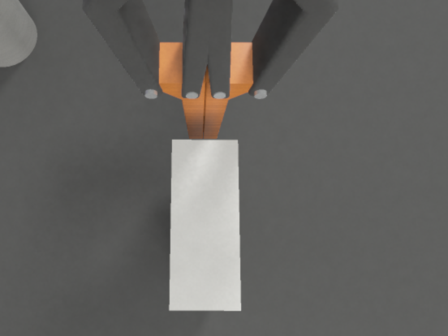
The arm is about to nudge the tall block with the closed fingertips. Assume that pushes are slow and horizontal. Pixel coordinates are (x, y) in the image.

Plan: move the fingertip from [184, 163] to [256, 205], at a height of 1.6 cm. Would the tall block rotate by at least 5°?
Yes.
